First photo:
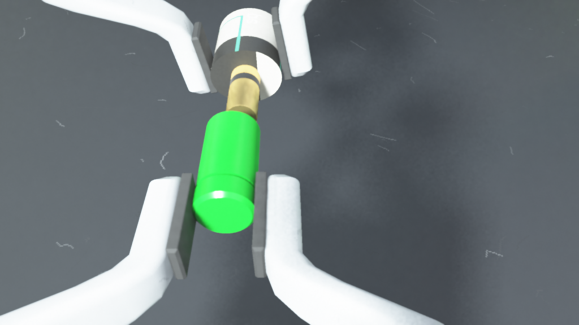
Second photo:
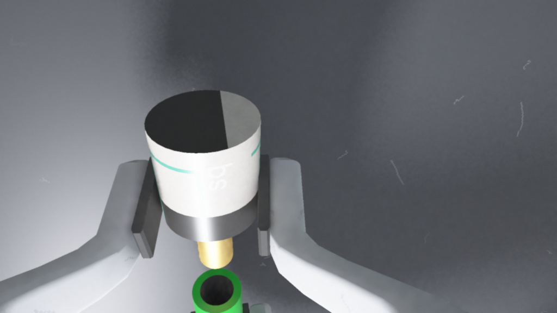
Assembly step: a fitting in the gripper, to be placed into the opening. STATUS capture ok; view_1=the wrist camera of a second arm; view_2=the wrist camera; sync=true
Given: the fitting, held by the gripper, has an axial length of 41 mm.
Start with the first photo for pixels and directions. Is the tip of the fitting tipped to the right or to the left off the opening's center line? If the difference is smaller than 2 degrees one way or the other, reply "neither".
neither
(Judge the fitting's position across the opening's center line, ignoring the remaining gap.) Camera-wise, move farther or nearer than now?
Nearer
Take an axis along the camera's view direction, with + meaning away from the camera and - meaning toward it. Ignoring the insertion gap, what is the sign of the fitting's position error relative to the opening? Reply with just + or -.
+
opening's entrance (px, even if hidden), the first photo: [233, 132]
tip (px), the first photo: [241, 117]
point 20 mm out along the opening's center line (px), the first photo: [239, 81]
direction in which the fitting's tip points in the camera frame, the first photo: [0.00, 0.70, -0.71]
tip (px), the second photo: [216, 254]
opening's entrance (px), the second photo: [216, 289]
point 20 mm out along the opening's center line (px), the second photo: [210, 242]
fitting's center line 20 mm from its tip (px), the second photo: [211, 199]
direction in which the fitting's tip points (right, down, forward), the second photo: [-0.05, 0.71, 0.70]
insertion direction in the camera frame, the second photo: [-0.03, 0.72, 0.70]
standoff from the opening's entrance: 9.7 mm
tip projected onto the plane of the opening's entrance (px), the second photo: [218, 276]
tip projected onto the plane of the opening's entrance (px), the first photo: [238, 144]
